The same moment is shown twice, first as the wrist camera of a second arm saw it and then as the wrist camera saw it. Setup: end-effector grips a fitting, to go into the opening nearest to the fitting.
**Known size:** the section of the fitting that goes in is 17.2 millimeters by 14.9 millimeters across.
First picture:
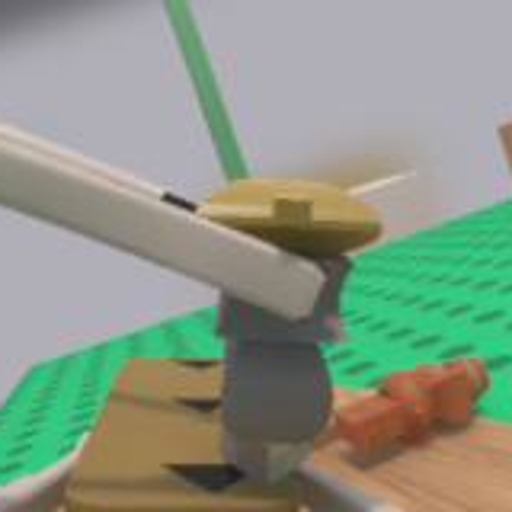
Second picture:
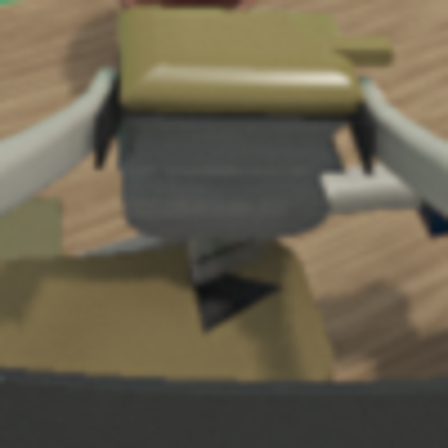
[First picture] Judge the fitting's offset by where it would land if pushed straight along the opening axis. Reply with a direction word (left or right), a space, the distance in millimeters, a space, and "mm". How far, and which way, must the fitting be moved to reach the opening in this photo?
left 9.4 mm
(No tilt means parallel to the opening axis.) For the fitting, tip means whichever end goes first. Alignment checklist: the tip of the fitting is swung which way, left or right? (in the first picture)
left
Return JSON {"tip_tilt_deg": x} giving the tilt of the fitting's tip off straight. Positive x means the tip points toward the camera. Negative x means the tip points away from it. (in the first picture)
{"tip_tilt_deg": -4.7}
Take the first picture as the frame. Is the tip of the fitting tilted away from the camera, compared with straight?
Yes
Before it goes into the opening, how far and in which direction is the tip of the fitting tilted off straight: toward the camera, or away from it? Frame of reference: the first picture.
4.7° away from the camera
